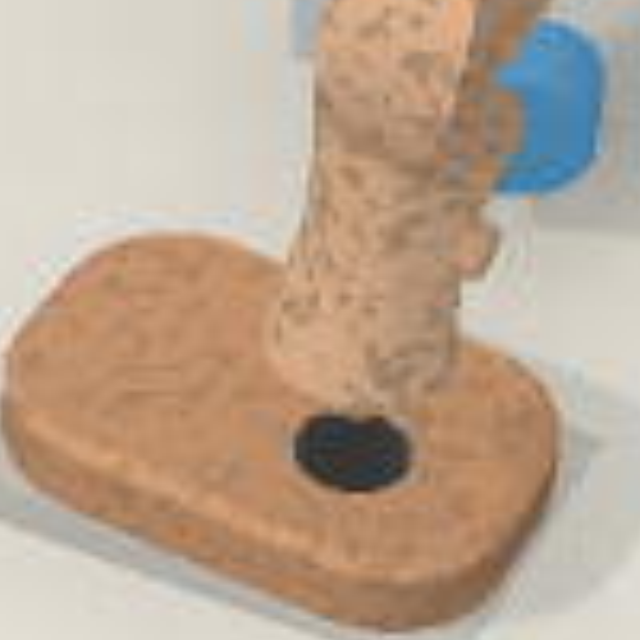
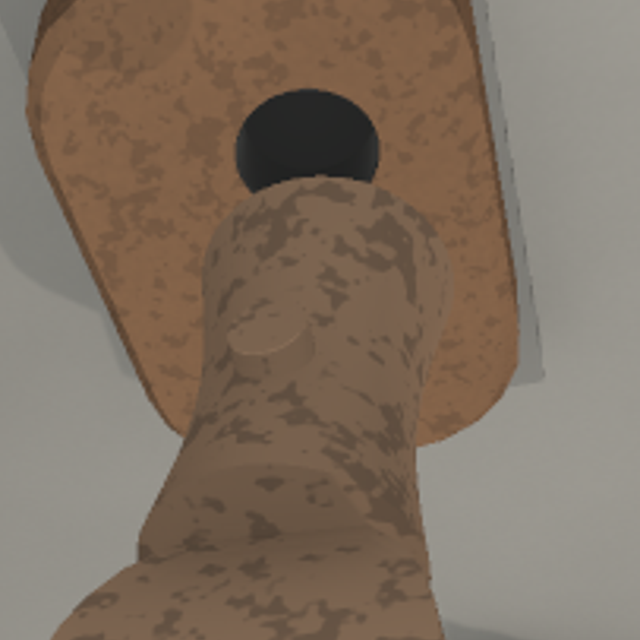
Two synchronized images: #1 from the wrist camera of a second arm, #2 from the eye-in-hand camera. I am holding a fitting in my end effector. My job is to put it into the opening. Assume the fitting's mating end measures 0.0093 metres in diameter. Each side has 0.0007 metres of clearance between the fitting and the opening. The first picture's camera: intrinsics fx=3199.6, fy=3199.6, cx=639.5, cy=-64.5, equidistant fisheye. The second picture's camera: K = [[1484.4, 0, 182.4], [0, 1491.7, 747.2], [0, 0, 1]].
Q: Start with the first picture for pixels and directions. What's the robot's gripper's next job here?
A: Swing the fitting's tail end 5° to the left, pivoting on its tip. Shift the fitting 1.2 mm to the right and 1.9 mm away from the viewer. Then push it straight in.
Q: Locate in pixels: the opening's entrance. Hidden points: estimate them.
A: [353, 450]
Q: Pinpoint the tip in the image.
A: [347, 383]
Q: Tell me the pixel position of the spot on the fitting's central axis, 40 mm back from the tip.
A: [438, 28]
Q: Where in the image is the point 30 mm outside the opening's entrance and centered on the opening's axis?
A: [383, 202]
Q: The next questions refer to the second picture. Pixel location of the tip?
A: [333, 243]
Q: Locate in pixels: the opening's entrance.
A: [306, 154]
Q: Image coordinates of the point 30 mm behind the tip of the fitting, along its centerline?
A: [285, 550]
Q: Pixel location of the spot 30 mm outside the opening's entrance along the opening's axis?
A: [291, 450]
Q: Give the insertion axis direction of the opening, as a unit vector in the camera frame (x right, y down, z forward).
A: [0.08, -0.85, 0.52]
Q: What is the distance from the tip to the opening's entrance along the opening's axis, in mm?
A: 10.1 mm
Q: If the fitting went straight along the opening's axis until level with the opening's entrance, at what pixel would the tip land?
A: [336, 153]
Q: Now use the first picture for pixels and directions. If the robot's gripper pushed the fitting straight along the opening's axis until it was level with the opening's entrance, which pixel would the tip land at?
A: [338, 463]
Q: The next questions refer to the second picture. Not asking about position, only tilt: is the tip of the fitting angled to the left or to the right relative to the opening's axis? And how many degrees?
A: Right, 4°
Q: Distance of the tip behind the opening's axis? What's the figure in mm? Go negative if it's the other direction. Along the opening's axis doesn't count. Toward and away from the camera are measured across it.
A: -0.1
